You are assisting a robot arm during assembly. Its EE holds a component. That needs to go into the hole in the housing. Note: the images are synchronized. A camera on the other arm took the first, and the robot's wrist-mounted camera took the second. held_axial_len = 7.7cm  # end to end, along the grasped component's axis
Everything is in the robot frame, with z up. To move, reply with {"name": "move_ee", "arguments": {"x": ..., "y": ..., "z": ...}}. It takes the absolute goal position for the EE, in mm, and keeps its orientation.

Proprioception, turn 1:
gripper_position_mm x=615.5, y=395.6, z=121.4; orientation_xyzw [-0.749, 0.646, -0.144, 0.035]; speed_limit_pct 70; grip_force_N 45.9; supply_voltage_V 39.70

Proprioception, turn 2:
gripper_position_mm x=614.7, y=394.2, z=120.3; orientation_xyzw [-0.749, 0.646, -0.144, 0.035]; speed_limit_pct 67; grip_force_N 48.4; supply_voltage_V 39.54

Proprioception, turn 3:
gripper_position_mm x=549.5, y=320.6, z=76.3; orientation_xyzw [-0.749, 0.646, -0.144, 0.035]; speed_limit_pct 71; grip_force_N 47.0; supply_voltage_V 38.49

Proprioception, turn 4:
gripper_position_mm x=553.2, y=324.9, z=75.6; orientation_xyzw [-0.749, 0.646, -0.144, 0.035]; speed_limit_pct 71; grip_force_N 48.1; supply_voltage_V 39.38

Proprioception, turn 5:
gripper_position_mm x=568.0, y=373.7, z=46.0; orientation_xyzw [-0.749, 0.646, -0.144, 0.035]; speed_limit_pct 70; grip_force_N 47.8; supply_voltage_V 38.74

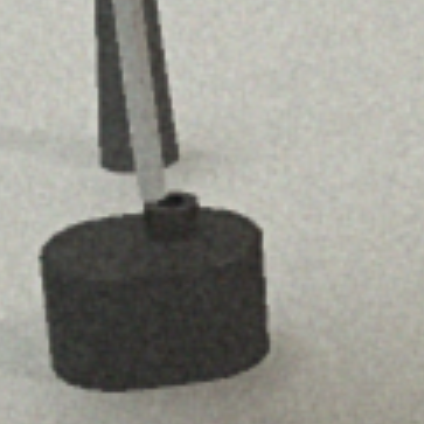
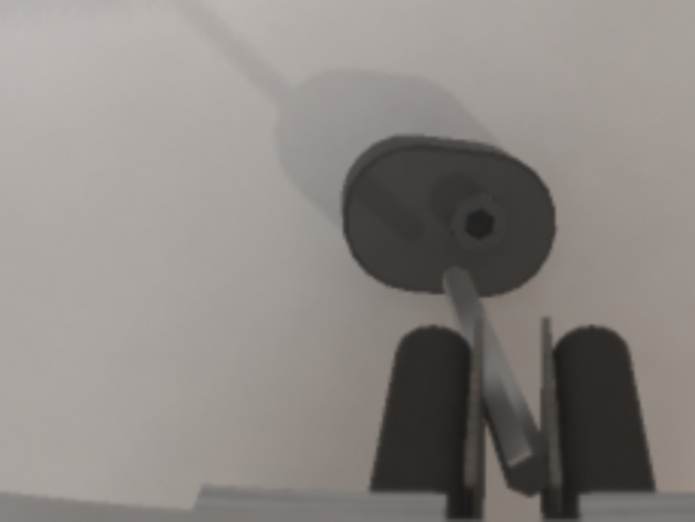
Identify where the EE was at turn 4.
x=553.2, y=324.9, z=75.6
